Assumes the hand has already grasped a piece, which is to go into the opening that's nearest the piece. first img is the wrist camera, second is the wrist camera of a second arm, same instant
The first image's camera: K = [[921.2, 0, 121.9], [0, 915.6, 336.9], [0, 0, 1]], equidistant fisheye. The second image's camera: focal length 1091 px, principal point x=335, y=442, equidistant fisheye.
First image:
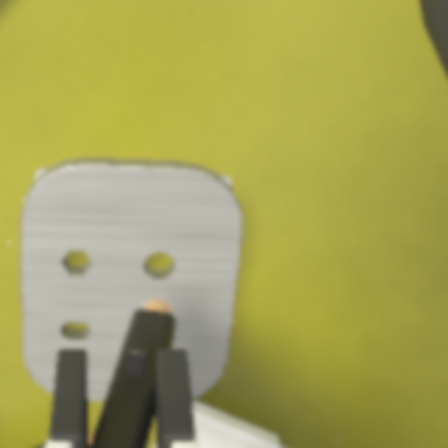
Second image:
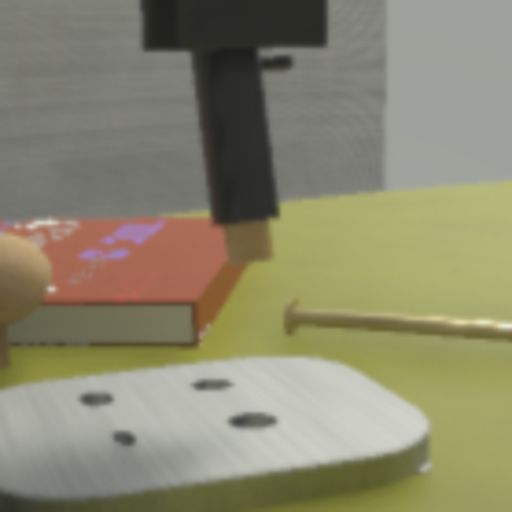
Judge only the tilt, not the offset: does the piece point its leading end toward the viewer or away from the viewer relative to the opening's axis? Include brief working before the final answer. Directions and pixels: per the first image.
Leading end at x=157, y=312
30 mm back along its center line: x=132, y=399
If it were straight, that would be at x=163, y=394
The difference has a component of 4.8 px away from the viewer
At about 4.38 px/mm, that's 4.8 / 4.38 = 1.1 mm
Its back end leans asin(1.1 / 30) = 2° that way, so its leading end points toward the viewer
So: Toward
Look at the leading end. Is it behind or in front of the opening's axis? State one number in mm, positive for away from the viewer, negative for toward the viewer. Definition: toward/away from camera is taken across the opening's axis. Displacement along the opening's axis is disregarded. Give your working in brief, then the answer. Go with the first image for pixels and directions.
The first image: leading end at x=157, y=312, opening at x=159, y=265
The second image: leading end at x=251, y=262, opening at x=252, y=420
Let g be the gap along the axis, d the offset away from the first image's camera, and s the offset to the right in the first image
s ≈ -1.1 mm
In the first image it looks 9.7 mm out along the axis: 0.46 g + 0.89 d = 9.7
In the second image it looks 21.8 mm out along the axis: 0.95 g - 0.14 d - 0.29 s = 21.8
Solving: g = 22.5 mm, d = -0.7 mm
So: -0.7
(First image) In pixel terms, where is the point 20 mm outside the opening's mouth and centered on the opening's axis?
x=162, y=308
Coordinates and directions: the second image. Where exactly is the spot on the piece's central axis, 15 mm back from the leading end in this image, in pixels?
x=237, y=154
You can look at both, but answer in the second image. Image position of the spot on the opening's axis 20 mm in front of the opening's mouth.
x=250, y=282
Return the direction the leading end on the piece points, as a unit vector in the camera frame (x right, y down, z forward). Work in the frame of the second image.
[0.12, 0.97, 0.20]
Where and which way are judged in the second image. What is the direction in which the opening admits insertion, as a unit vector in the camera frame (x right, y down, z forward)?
[0.00, 0.94, 0.34]
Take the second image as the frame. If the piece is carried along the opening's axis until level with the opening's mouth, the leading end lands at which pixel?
x=253, y=417
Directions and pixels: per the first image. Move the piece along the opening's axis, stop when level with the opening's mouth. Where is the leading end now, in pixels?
x=154, y=263
